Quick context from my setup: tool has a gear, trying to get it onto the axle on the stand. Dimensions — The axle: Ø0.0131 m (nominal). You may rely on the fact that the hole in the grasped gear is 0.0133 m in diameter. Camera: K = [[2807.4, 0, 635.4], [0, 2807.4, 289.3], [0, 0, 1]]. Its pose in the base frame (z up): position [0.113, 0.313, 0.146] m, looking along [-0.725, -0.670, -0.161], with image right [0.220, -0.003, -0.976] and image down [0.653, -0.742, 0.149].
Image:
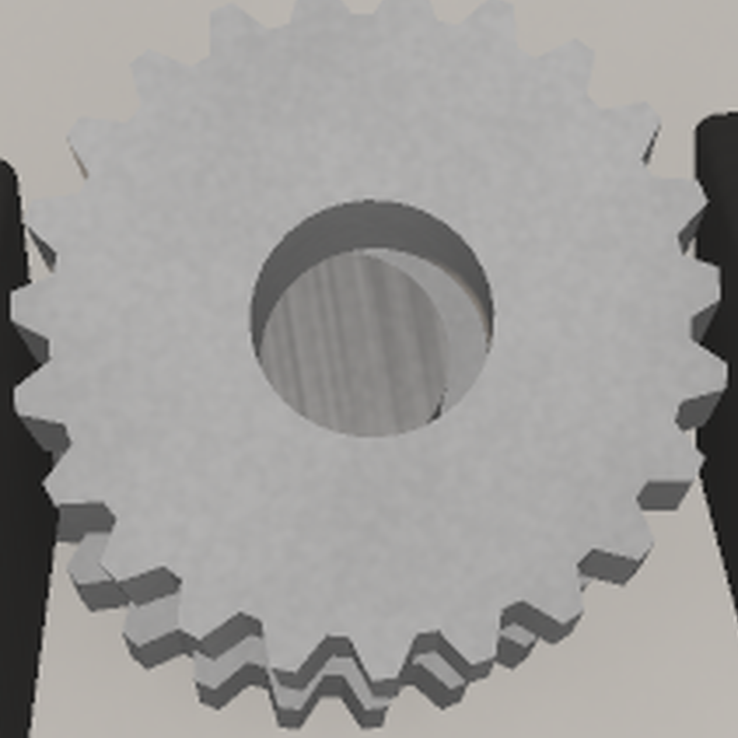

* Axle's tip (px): [339, 357]
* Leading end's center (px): [374, 359]
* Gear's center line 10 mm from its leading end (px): [372, 321]
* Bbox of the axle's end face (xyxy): [229, 251, 449, 464]
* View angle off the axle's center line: 14°
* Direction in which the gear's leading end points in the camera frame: [-0.08, 0.23, 0.97]
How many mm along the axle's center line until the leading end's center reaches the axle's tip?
Unclear from nearly end-on: roughly 0 to 17 mm. A look from the side would settle it.
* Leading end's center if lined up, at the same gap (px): [340, 345]
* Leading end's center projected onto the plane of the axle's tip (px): [373, 370]
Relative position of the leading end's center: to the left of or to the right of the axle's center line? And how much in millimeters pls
2.0 mm right
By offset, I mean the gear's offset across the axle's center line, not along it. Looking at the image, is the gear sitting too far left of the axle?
No
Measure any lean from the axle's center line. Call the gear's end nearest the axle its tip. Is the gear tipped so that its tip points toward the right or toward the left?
Its tip points toward the right.
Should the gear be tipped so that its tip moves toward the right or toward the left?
Its tip should move toward the left.
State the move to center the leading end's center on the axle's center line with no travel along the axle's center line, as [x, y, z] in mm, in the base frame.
[-1.0, 0.6, 1.8]
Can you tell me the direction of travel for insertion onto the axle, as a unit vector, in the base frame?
[-0.55, -0.84, 0.00]
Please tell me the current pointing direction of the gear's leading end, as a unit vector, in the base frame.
[-0.57, -0.82, -0.05]
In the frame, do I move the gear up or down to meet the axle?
up
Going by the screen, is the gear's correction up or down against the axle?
The correction is up on the screen.
